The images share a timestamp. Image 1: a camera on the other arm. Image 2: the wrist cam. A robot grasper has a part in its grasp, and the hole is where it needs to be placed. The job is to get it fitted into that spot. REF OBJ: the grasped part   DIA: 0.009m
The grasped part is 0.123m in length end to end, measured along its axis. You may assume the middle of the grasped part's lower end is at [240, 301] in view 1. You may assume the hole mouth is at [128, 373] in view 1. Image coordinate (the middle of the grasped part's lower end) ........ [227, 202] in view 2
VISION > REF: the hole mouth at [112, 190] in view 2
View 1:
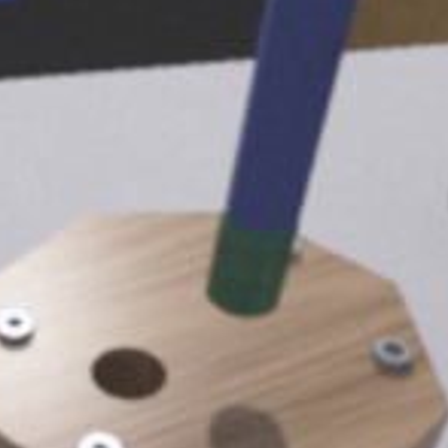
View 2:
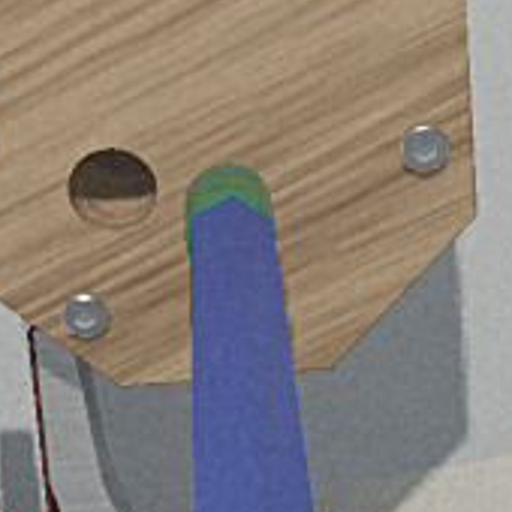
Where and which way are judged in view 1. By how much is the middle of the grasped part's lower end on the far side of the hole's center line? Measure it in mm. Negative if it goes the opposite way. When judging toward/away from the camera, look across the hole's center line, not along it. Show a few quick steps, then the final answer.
View 1: leading end at [240, 301], hole at [128, 373]
View 2: leading end at [227, 202], hole at [112, 190]
Let g be the gap along the axis, d the offset away from view 1's camera, and s the offset to the right in view 1
s ≈ 12.0 mm
In view 1 it looks 10.2 mm out along the axis: 0.71 g + 0.7 d - 0.04 s = 10.2
In view 2 it looks -0.8 mm out along the axis: 0.39 g - 0.92 d - 0.04 s = -0.8
Solving: g = 10.4 mm, d = 4.7 mm
Answer: 4.7
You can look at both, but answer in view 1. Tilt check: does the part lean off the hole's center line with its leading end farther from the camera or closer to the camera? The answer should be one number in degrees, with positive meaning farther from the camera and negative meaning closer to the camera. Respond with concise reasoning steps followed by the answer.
Leading end at [240, 301]
30 mm back along its center line: [296, 63]
If it were straight, that would be at [289, 77]
The difference has a component of 15.5 px farther from the camera
At about 4.88 px/mm, that's 15.5 / 4.88 = 3.2 mm
Its tail end leans asin(3.2 / 30) = 6° that way, so its leading end points closer to the camera
Answer: -6
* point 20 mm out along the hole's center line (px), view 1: [143, 248]
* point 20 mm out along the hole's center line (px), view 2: [99, 267]
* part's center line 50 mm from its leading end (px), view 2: [241, 387]
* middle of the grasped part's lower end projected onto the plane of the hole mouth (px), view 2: [229, 165]
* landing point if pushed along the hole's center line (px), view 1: [227, 362]
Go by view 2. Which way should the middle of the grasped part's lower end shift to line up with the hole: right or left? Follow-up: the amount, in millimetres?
left, 12.2 mm
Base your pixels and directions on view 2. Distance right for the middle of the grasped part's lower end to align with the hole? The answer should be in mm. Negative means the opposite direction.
-12.2
